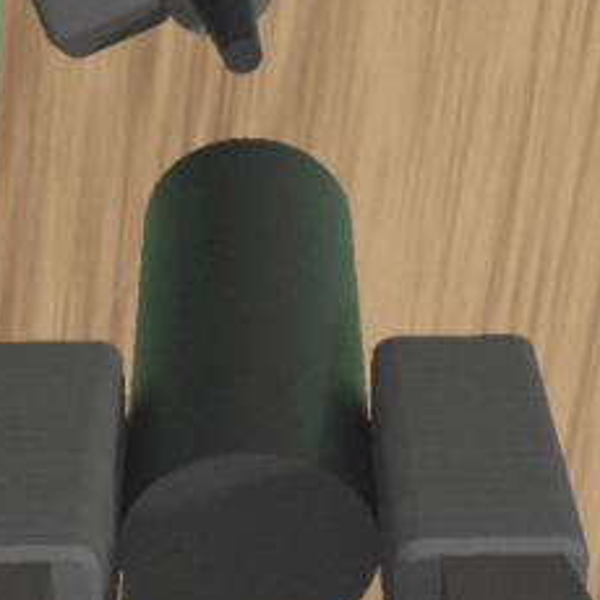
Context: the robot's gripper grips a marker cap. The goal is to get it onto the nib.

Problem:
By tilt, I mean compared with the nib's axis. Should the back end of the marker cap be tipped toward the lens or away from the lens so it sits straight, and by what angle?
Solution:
Away from the lens, 7°

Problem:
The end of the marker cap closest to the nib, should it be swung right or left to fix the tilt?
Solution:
It should be swung left.

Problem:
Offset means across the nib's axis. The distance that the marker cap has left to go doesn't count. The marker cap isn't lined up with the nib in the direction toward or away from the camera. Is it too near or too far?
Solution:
Too near

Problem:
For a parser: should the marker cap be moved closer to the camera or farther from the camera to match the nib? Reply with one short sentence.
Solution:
It should be moved farther from the camera.

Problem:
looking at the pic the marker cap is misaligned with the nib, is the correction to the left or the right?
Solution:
to the right
